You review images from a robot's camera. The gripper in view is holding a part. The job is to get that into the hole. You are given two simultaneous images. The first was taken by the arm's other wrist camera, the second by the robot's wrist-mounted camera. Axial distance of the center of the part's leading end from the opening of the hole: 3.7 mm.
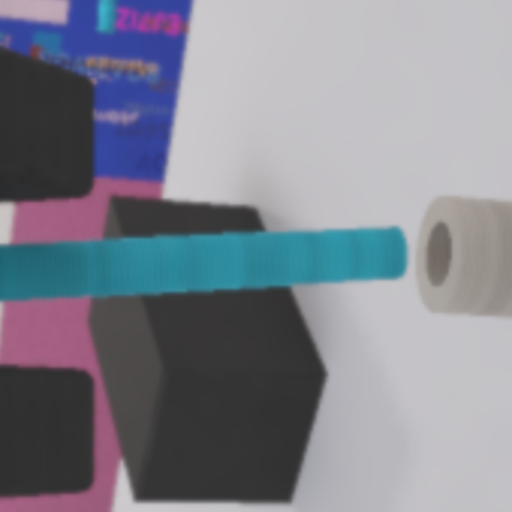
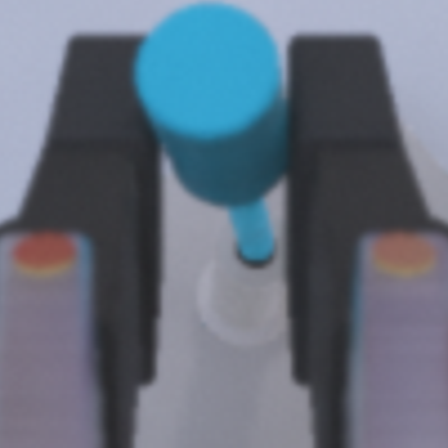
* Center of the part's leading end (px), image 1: [397, 252]
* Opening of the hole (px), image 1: [438, 254]
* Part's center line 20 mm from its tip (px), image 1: [161, 264]
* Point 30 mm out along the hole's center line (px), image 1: [80, 228]
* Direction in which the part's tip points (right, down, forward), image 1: [0.93, -0.08, 0.36]
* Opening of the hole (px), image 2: [256, 247]
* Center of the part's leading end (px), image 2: [256, 242]
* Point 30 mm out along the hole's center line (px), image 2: [270, 182]
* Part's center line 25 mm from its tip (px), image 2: [241, 189]
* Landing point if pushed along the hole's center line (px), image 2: [255, 249]
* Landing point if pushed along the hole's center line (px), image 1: [439, 255]

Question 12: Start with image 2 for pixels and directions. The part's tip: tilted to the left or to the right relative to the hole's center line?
Right

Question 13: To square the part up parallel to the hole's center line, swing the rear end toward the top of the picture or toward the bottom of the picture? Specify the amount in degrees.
0°

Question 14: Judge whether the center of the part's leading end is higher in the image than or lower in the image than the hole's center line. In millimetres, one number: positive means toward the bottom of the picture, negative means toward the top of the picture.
0.2

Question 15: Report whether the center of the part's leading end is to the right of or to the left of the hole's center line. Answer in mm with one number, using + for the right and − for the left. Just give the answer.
-0.1

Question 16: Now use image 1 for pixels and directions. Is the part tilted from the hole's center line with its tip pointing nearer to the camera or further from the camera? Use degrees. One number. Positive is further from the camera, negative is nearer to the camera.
1
